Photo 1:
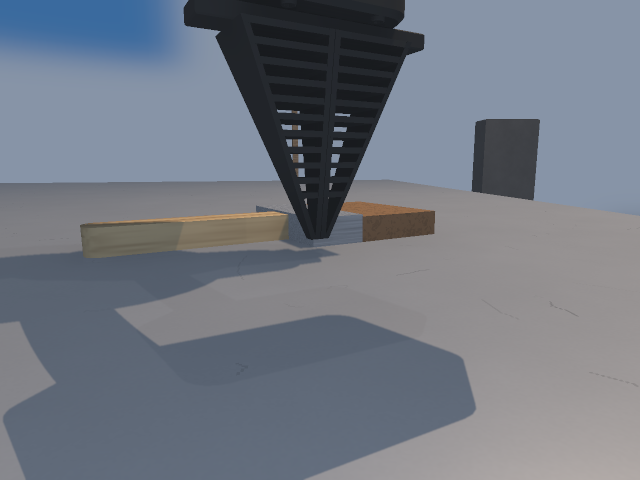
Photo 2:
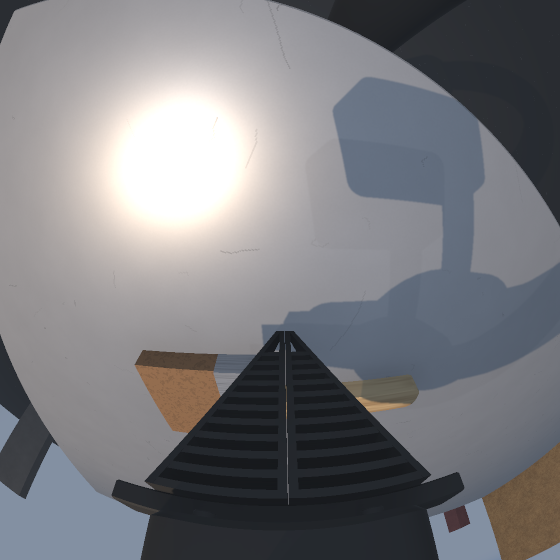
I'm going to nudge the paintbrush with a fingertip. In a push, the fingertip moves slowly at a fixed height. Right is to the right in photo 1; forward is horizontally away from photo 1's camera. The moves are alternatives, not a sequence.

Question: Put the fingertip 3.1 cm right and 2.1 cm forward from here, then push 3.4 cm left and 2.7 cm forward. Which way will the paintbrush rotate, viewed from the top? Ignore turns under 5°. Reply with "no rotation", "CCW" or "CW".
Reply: no rotation

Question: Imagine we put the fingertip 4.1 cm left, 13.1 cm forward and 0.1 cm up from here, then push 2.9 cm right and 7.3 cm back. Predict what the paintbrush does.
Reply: It slides along with almost no turn.

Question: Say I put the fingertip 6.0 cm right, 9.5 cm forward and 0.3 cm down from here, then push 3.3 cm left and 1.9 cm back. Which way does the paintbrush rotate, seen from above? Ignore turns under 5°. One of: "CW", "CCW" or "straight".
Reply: straight

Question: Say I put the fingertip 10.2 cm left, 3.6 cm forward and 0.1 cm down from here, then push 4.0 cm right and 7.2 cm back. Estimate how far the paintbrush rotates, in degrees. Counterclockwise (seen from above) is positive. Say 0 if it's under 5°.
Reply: 31

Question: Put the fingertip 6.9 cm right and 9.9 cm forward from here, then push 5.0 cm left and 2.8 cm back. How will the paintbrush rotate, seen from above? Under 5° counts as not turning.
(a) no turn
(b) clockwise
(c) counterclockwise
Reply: a

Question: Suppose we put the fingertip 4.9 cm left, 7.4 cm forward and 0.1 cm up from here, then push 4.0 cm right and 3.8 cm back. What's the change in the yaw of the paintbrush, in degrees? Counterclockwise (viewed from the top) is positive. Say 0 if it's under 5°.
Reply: 22

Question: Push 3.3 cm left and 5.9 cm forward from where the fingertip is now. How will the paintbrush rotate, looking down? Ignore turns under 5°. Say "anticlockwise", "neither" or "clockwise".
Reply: clockwise

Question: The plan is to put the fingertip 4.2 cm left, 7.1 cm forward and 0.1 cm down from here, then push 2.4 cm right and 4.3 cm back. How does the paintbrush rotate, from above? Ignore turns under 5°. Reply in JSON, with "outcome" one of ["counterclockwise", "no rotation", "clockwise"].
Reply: {"outcome": "counterclockwise"}
